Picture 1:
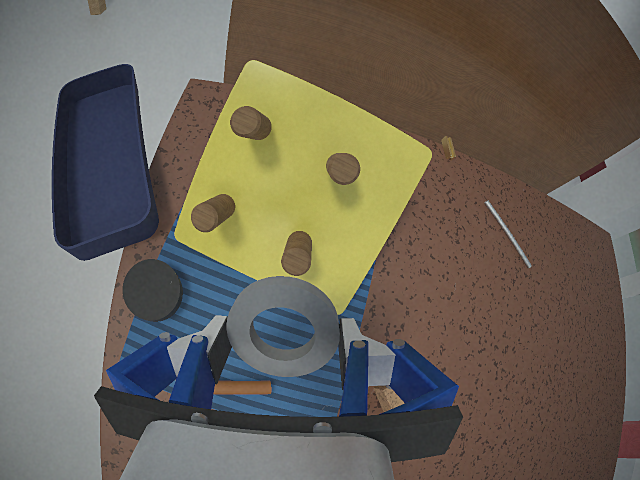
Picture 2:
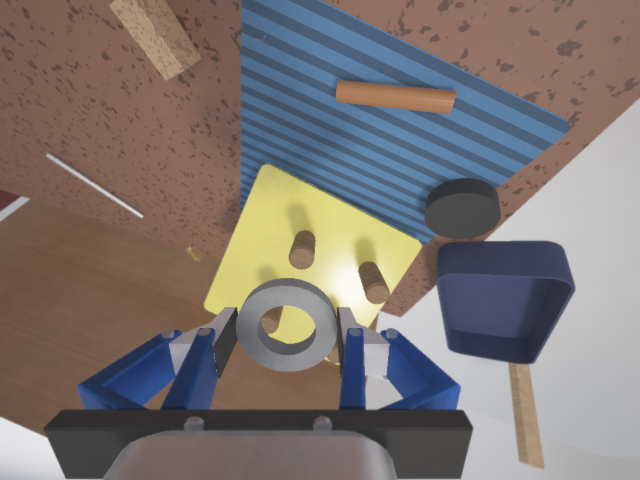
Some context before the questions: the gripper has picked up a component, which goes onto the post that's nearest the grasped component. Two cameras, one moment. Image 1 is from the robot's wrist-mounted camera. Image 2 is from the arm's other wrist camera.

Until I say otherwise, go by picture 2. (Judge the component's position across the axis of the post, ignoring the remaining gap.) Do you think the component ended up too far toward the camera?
No
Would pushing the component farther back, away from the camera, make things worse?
Yes
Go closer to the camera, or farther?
Closer.
